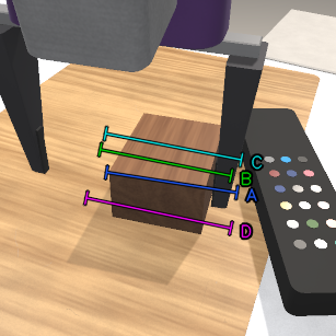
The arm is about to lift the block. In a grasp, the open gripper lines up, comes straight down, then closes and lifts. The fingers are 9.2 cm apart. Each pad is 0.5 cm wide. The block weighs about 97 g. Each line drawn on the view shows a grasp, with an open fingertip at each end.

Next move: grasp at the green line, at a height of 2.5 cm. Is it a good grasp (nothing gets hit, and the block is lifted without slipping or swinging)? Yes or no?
Yes
